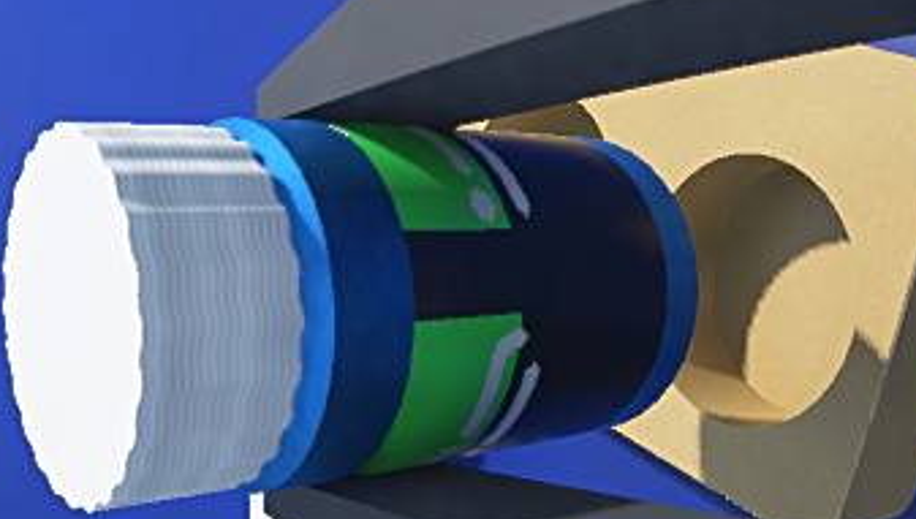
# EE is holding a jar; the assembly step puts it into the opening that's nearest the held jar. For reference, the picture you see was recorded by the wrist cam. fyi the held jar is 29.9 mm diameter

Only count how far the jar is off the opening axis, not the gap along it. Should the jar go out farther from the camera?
No
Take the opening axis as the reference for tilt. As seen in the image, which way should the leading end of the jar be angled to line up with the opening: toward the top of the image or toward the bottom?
bottom
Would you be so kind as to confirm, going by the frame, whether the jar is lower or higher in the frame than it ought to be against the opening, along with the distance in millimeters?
Higher, 1 mm
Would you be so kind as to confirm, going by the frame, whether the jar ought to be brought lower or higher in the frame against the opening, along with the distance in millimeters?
Lower, 1 mm
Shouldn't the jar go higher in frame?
No
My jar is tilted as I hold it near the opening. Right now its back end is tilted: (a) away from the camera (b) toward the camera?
b
